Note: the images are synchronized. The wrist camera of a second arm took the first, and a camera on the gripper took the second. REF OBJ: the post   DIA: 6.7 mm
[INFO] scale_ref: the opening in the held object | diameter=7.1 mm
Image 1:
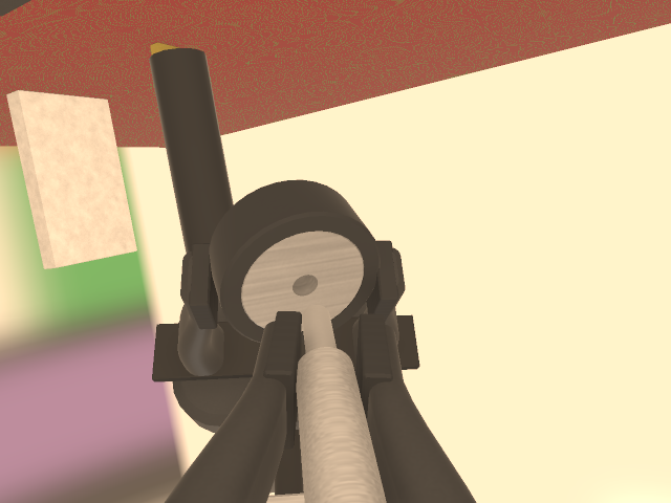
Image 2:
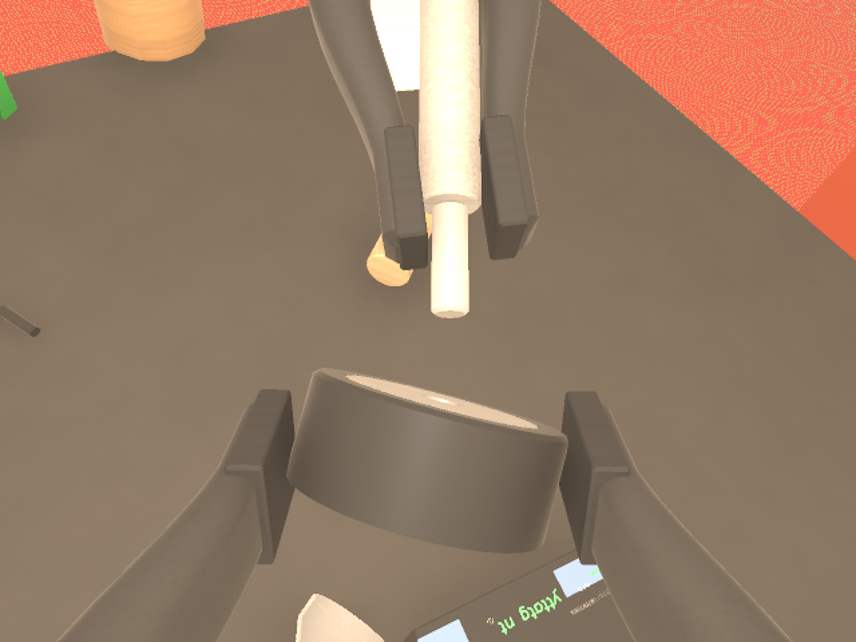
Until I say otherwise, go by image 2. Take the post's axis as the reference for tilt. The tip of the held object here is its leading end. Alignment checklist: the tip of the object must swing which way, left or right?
left
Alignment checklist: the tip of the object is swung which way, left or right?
right
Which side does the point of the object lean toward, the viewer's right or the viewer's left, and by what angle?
The viewer's right, 15°
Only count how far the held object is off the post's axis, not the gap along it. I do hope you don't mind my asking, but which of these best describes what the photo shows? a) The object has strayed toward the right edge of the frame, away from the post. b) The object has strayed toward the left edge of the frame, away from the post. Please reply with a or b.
b
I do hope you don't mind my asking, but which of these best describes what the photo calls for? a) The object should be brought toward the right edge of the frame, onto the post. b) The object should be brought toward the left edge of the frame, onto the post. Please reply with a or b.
a
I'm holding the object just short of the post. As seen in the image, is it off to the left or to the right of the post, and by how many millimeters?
To the left, 1.5 mm
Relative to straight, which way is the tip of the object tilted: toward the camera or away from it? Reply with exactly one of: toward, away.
toward
